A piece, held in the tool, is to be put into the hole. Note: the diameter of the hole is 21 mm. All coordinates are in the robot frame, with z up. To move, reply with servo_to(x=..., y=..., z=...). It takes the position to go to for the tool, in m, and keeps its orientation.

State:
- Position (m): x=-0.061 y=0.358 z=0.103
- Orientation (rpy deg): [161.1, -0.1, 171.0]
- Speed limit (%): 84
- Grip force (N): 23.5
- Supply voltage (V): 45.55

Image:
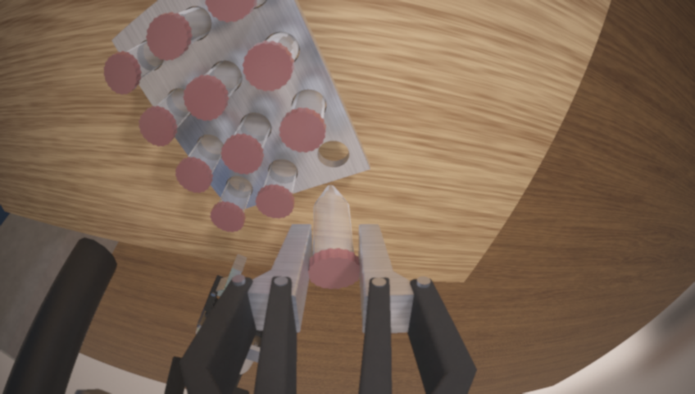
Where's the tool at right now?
x=-0.061 y=0.358 z=0.103
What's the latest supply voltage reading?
45.55 V
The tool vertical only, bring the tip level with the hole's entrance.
servo_to(x=-0.061, y=0.358, z=0.071)
